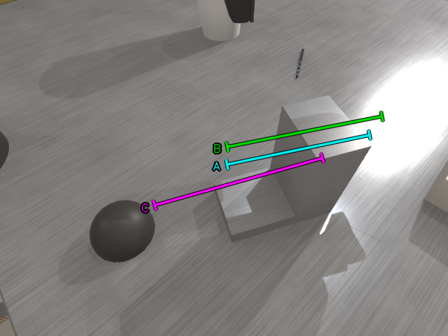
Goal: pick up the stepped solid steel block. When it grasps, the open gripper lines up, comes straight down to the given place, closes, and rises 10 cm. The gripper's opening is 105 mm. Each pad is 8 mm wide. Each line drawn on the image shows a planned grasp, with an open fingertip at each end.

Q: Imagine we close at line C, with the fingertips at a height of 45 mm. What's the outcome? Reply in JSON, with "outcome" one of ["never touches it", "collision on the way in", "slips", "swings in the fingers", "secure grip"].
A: {"outcome": "collision on the way in"}
